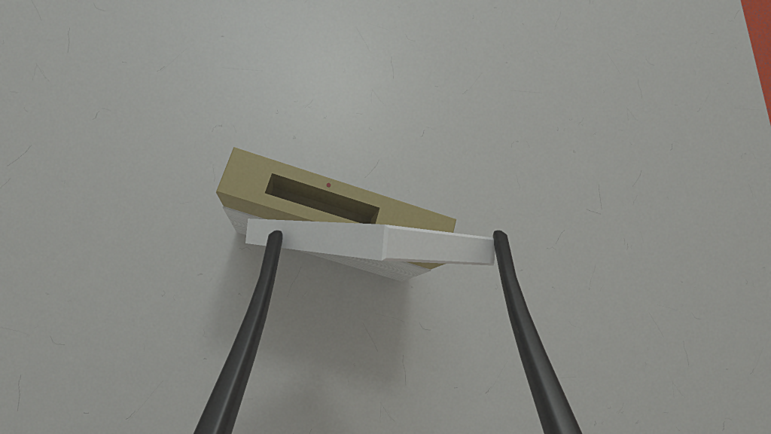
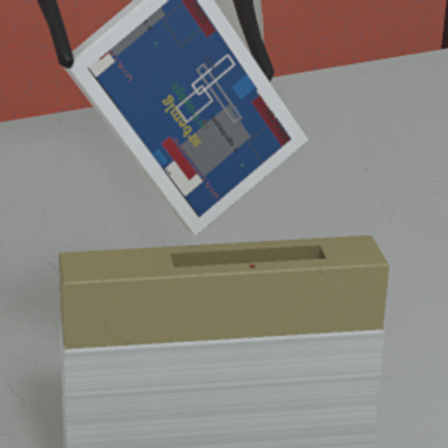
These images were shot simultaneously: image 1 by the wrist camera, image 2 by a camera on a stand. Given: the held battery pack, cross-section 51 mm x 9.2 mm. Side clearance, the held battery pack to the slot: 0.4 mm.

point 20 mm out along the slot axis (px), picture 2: (250, 202)
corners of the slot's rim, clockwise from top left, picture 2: (170, 253), (320, 245), (326, 258), (174, 267)
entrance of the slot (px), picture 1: (323, 200)
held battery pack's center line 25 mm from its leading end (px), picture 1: (341, 238)
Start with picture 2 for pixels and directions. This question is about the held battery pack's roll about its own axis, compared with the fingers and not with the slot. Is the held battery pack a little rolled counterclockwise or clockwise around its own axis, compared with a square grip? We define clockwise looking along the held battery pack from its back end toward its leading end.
clockwise
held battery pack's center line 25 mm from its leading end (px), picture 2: (208, 131)
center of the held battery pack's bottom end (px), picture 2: (247, 186)
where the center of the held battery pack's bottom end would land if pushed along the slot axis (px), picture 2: (246, 227)
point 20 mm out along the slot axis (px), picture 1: (327, 188)
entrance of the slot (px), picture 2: (248, 256)
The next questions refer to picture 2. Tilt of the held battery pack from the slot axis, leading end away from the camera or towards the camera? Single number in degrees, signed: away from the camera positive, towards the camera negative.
5
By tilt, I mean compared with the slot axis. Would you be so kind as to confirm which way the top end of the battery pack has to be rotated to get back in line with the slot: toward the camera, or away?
Away
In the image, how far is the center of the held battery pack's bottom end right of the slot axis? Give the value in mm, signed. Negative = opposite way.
-1.0
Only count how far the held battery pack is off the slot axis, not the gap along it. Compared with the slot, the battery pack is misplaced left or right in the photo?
Left
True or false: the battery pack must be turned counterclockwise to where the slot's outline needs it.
False
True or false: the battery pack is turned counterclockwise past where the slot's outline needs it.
True
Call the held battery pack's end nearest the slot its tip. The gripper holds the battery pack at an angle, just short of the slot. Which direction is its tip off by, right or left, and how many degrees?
Right, 34 degrees
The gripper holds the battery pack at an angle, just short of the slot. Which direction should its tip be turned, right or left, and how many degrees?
Left, 34 degrees
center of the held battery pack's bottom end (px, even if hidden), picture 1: (303, 235)
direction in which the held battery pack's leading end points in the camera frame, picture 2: [0.57, 0.69, 0.44]
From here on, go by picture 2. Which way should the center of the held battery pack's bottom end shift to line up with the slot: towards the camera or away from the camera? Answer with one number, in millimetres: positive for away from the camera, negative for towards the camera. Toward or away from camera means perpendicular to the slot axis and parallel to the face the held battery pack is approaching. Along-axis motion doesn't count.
-21.5
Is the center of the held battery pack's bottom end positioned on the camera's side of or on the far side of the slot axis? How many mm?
21.5 mm to the far side
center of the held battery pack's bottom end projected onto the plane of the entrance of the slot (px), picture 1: (302, 242)
